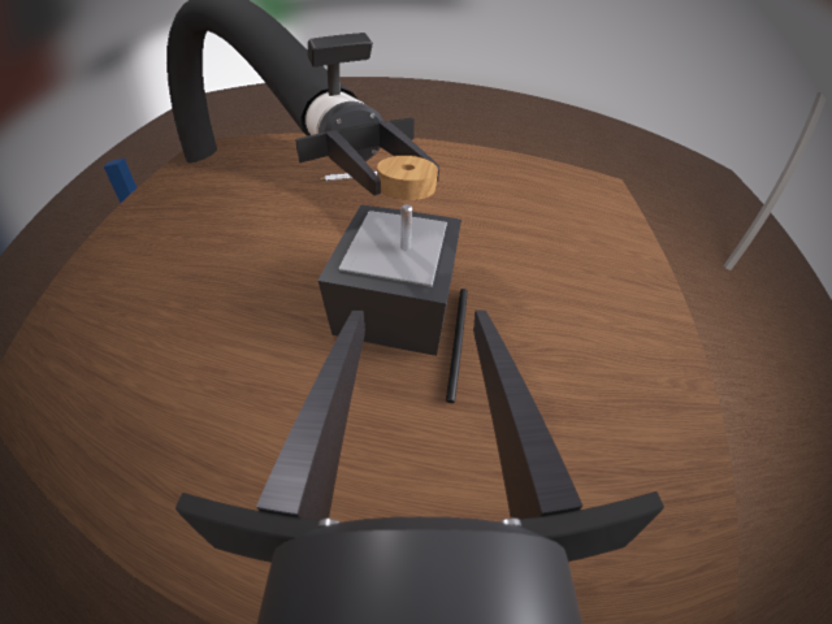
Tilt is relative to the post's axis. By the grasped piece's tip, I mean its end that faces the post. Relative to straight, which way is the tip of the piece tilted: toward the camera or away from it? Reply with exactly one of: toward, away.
toward

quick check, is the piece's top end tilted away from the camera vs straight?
yes
